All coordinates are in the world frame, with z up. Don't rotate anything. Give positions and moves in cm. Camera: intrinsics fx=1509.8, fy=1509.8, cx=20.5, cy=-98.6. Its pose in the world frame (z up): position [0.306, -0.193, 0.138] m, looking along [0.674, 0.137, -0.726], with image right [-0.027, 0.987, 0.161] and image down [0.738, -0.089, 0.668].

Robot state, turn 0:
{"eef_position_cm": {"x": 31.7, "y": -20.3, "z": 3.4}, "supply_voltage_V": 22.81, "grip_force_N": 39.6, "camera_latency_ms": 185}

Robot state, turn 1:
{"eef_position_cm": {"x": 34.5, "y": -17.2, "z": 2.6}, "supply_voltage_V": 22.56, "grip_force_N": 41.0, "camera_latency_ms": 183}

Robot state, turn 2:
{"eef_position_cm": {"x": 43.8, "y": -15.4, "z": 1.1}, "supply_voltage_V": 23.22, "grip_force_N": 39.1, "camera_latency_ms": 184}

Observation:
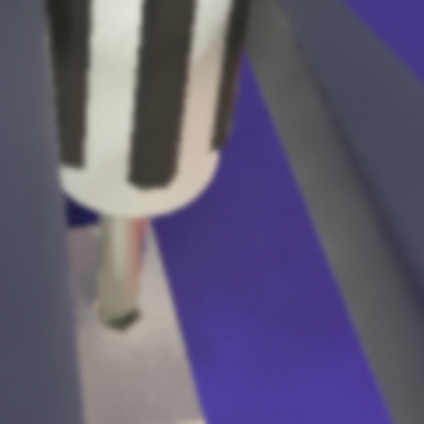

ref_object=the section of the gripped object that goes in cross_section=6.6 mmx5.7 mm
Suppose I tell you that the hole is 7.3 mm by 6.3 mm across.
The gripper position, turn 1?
{"x": 34.5, "y": -17.2, "z": 2.6}
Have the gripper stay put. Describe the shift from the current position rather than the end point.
{"x": 0.0, "y": 0.0, "z": 0.0}
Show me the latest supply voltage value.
23.22 V
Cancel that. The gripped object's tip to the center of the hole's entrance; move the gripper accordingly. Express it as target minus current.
{"x": 0.2, "y": 0.0, "z": 0.1}
